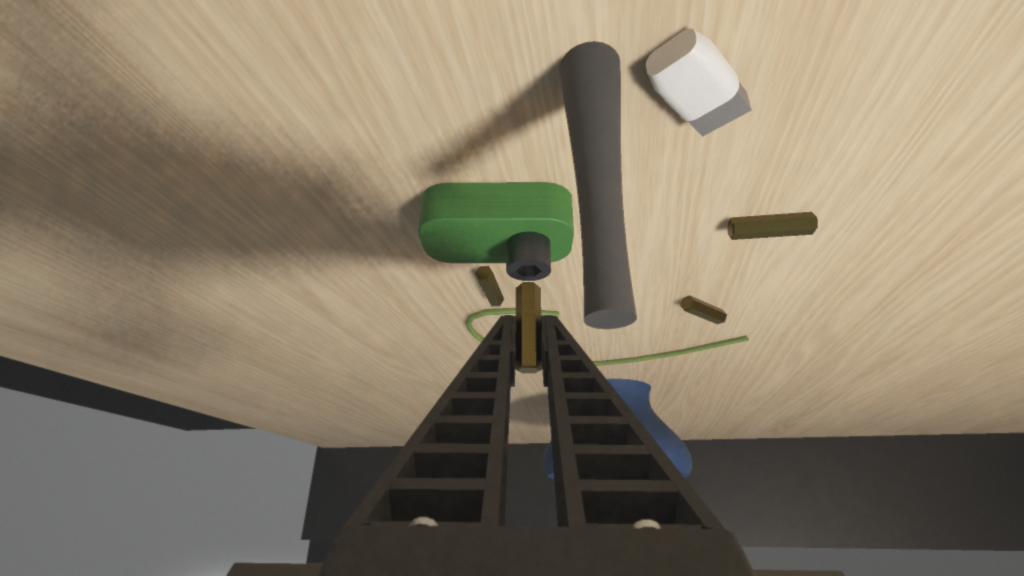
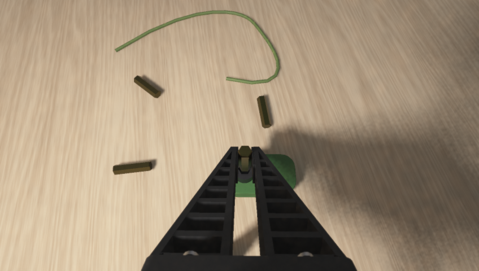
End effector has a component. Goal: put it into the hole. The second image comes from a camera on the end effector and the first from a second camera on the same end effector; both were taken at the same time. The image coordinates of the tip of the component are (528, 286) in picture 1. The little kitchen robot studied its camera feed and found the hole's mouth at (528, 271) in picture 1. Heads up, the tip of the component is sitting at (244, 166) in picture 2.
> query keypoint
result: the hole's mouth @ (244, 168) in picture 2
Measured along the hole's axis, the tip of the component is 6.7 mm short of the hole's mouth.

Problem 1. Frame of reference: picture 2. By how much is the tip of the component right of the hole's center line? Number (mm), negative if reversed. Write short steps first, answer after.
Leading end at (244, 166), hole at (244, 168)
Gap along the axis ≈ 6.7 mm
Pushed straight in, it lands at (244, 168)
Its miss has a component of 0.3 px right
Scale that way ≈ 1.23 px/mm
Offset = 0.3 / 1.23 = 0.2 mm
Answer: 0.2
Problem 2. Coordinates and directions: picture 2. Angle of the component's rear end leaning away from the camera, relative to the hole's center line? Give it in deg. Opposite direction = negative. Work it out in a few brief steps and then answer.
Leading end at (244, 166)
30 mm back along its center line: (245, 153)
If it were straight, that would be at (245, 153)
The difference has a component of 0.2 px farther from the camera
At about 1.38 px/mm, that's 0.2 / 1.38 = 0.1 mm
Its rear end leans asin(0.1 / 30) = 0° that way
Answer: 0
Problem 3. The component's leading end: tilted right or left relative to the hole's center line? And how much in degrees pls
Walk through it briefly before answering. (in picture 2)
Leading end at (244, 166)
30 mm back along its center line: (245, 153)
If it were straight, that would be at (245, 153)
The difference has a component of 0.2 px left
At about 1.47 px/mm, that's 0.2 / 1.47 = 0.1 mm
Its rear end leans asin(0.1 / 30) = 0° that way
Answer: 0°
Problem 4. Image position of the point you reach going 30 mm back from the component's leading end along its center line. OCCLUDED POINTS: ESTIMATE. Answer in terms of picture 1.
(528, 361)
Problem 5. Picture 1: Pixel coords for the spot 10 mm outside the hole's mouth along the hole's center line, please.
(528, 294)
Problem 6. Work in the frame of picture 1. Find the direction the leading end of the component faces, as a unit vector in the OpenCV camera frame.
[0.01, -0.90, 0.44]
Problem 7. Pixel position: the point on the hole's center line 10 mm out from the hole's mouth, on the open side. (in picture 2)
(244, 165)
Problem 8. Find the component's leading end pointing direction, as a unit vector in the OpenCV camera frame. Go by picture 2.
[0.03, 0.42, 0.91]
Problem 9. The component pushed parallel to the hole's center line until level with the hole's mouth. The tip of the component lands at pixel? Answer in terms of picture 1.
(528, 271)
